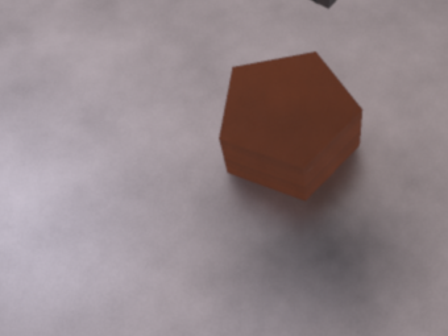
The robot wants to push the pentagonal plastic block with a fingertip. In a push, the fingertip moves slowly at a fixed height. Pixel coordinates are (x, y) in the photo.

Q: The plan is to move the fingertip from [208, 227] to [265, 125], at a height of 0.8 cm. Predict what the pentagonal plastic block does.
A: It slides, and turns clockwise by about 20° (seen from above).
